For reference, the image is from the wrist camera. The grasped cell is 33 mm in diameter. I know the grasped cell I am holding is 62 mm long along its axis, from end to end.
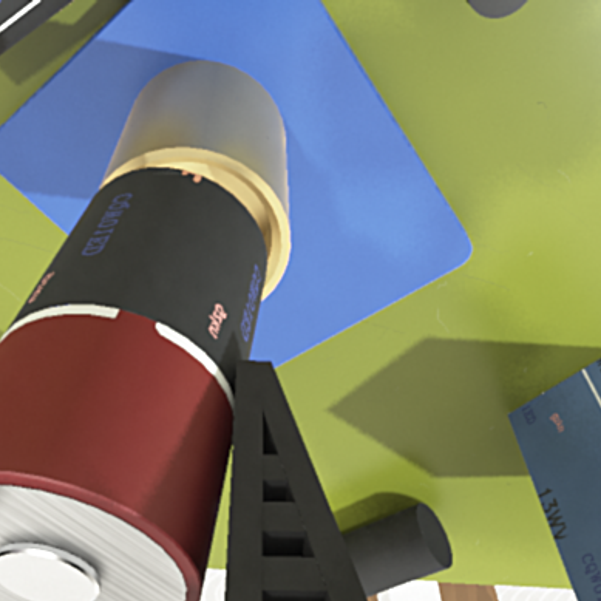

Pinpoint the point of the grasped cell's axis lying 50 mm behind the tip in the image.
(82, 486)
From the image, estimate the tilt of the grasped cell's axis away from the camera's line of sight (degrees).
35.9°
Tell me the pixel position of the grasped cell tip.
(174, 254)
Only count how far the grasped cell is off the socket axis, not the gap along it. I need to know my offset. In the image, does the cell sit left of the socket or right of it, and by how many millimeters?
Left of it, 2.6 mm
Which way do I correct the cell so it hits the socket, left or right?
right
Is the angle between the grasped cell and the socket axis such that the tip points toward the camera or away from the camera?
Toward
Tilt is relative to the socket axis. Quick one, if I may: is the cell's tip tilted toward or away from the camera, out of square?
Toward
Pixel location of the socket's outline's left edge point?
(107, 227)
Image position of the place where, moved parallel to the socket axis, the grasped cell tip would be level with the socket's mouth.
(186, 193)
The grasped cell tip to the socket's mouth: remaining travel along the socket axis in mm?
22.3 mm
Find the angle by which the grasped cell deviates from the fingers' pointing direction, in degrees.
6.5°
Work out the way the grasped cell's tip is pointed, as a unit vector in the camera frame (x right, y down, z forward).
[0.13, -0.68, 0.72]
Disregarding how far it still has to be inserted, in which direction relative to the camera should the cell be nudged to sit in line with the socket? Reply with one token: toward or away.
away
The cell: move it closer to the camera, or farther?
Farther
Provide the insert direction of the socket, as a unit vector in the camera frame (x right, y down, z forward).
[0.01, -0.69, 0.73]
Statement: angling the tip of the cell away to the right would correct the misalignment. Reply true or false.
false
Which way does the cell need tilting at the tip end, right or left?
Left
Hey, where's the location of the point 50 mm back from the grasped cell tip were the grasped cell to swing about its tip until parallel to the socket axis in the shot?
(129, 488)
